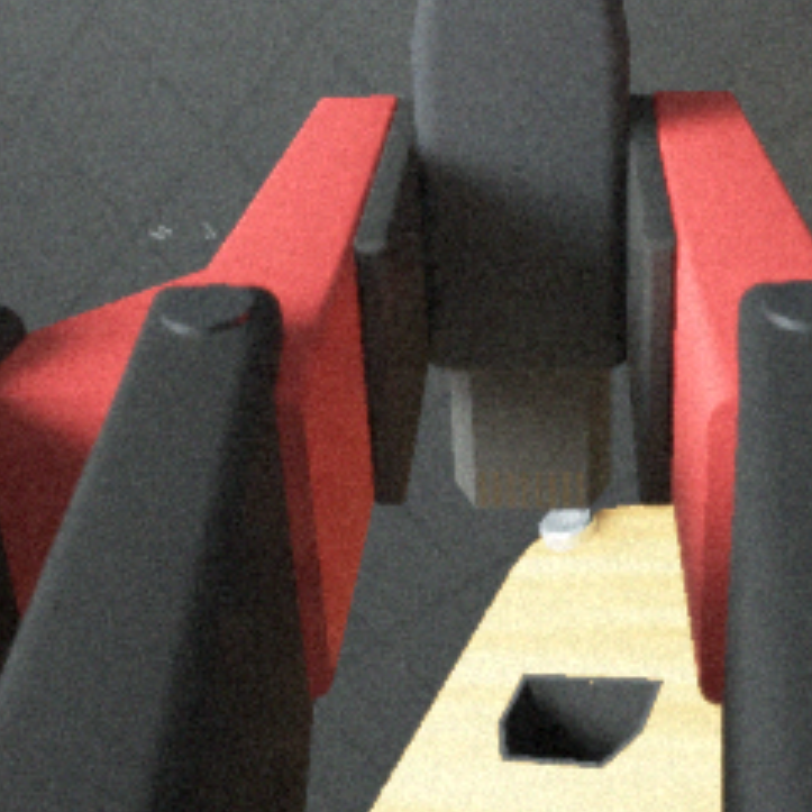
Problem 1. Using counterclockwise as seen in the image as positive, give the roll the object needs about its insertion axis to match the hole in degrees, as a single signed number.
-20
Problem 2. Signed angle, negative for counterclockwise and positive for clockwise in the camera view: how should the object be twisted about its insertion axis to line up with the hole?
20°
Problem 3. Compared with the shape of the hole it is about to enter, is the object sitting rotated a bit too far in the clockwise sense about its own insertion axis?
No
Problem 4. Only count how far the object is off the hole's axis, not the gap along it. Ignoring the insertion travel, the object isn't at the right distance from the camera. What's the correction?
Move it farther from the camera.
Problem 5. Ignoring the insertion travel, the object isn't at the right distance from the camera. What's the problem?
It's too close to the camera.
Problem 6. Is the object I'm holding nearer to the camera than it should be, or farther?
It's nearer than it should be.
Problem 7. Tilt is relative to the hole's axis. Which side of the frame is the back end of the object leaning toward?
Right
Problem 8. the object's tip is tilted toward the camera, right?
no
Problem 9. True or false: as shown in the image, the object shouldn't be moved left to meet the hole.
False
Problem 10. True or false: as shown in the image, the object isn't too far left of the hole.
True
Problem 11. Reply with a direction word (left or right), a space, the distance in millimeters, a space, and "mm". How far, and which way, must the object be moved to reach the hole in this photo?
left 4.3 mm
